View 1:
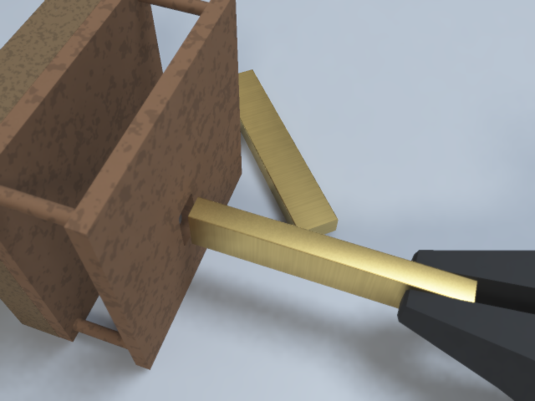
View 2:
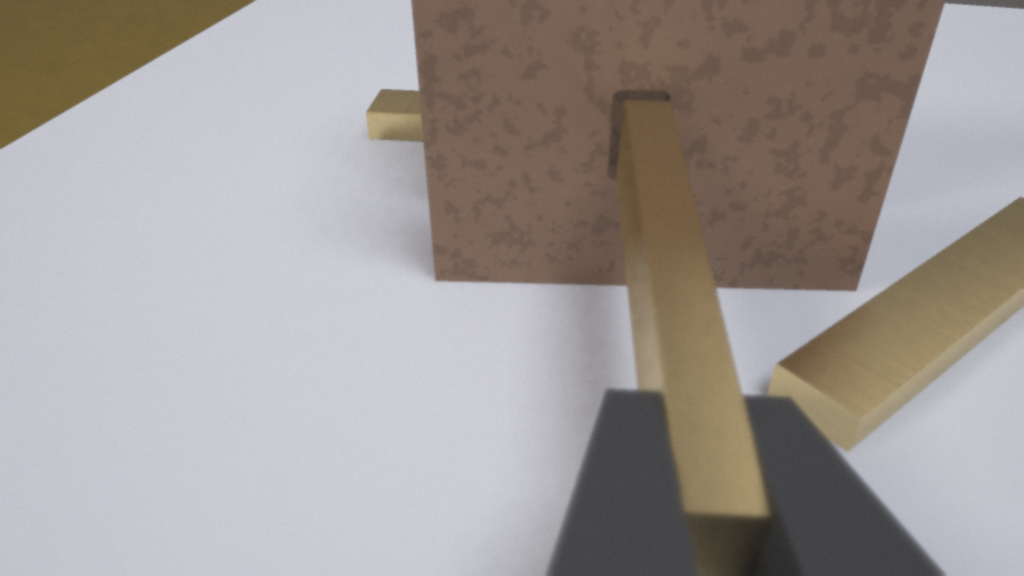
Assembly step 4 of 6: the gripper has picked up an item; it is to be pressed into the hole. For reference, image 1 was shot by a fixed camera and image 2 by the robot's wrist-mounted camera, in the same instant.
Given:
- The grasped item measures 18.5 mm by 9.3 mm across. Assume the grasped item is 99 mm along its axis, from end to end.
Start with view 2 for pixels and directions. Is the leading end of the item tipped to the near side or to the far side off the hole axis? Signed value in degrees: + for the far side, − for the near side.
-0.5
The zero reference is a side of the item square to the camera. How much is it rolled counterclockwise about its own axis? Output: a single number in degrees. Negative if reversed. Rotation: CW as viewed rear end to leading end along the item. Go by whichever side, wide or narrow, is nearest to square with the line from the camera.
-14.3
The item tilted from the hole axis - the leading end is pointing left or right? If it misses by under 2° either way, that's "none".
none
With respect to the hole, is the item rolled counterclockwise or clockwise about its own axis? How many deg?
1.1° clockwise
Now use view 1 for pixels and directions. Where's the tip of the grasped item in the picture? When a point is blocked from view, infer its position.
[195, 220]
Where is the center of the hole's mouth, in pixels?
[188, 220]
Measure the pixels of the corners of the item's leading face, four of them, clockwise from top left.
[198, 196], [201, 224], [191, 244], [187, 216]
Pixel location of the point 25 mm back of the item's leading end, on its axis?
[259, 240]
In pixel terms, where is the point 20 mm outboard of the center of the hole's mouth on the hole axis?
[239, 236]
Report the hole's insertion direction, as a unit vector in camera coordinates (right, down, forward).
[-0.94, -0.28, 0.17]
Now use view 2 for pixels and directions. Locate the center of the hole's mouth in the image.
[637, 138]
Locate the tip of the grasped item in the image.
[642, 143]
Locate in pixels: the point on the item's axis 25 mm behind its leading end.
[653, 207]
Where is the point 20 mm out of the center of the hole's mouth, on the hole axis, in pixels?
[645, 186]
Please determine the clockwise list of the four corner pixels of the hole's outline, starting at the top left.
[614, 91], [670, 92], [660, 181], [608, 181]
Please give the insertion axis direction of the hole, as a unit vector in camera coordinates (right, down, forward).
[0.06, -0.60, 0.80]
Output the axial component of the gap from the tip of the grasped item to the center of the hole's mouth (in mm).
2.4
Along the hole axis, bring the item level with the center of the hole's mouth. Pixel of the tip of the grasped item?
[641, 137]
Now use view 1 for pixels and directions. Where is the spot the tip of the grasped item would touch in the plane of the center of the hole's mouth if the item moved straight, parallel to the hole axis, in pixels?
[188, 218]
